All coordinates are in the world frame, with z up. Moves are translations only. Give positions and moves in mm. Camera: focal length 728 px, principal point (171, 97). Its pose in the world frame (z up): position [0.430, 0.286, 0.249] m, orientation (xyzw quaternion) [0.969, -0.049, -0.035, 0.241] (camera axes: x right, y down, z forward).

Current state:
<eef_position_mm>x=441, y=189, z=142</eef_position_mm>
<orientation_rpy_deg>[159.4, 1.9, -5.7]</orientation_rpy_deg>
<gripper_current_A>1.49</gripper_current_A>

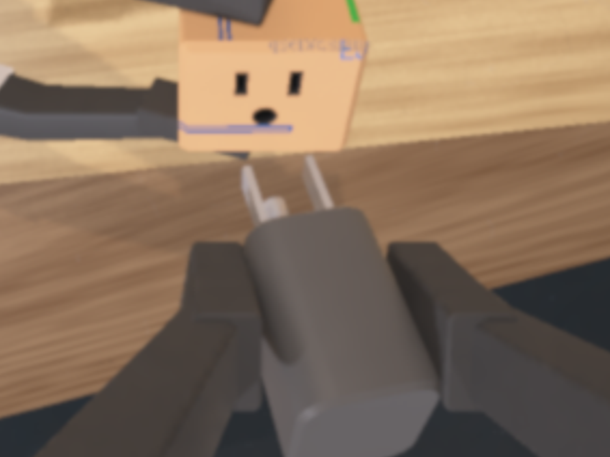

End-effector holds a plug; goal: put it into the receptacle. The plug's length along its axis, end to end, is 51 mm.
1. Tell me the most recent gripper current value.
1.49 A
